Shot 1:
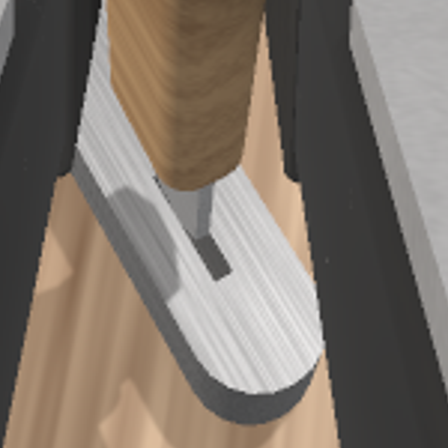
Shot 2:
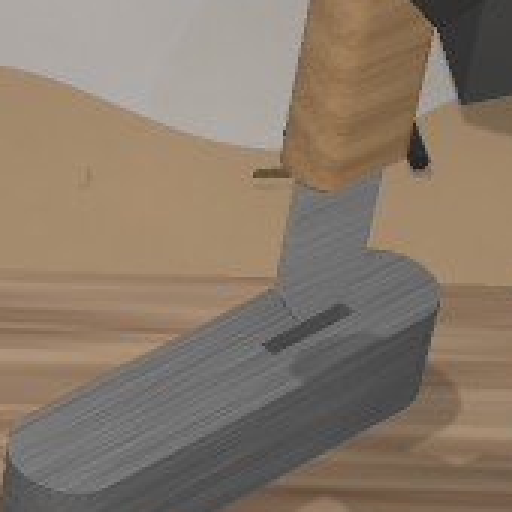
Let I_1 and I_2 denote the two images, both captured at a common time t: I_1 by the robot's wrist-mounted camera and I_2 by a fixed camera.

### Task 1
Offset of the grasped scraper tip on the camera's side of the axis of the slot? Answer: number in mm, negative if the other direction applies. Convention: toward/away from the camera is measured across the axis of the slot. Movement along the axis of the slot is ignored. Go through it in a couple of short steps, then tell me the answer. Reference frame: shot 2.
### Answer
Shot 2: tip at (311, 313), slot at (308, 328)
Shot 1: tip at (172, 202), slot at (192, 223)
Let g be the gap along the axis, d the offset away from shot 2's camera, and s the offset to the right in shot 2
s ≈ 0.0 mm
In shot 2 it looks 2.5 mm out along the axis: 0.77 g + 0.64 d = 2.5
In shot 1 it looks -3.1 mm across the axis (right is positive): 0.95 d - 0.3 s = -3.1
Solving: g = 6.0 mm, d = -3.3 mm
So: 3.3
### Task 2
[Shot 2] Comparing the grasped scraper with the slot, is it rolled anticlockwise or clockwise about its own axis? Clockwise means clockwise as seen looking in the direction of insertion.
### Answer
Clockwise
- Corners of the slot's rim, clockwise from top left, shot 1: (152, 176), (170, 167), (233, 271), (214, 282)
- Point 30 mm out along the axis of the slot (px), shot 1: (197, 146)
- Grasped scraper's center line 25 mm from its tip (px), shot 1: (175, 136)
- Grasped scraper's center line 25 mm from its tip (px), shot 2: (335, 193)
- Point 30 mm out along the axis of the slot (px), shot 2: (335, 186)
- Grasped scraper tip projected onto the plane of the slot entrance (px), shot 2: (305, 340)
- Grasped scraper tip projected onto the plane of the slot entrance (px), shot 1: (172, 215)
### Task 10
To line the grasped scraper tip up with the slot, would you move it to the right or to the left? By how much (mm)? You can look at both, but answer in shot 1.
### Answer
3.1 mm right
